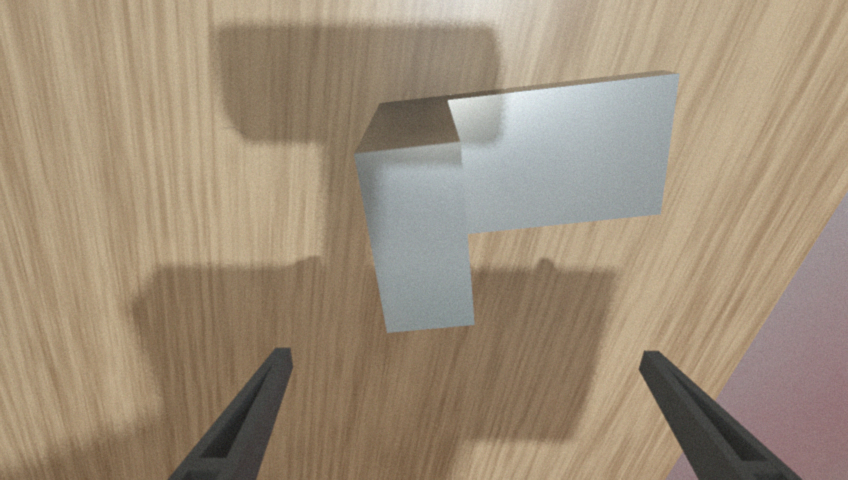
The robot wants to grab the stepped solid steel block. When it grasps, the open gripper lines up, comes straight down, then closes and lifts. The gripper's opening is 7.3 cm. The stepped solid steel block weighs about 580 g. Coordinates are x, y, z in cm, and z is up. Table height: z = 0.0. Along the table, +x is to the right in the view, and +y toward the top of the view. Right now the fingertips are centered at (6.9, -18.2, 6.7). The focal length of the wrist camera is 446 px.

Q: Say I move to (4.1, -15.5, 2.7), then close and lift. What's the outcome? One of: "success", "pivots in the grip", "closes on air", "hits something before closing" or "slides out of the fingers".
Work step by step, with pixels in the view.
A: Open fingertips: (210, 175) and (488, 178)
Their height above the table: 2.7 cm
Way in: clear.
The fingers overlap it by 3.0 cm from their tips.
Width at the pads: 2.1 cm
Once gripped, the pads press on it about 10° from head-on.
Weight: about 580 g
Center of mass: (472, 182), 1.6 cm horizontally from the middle of where it's gripped
The pads can hold that.
Answer: success
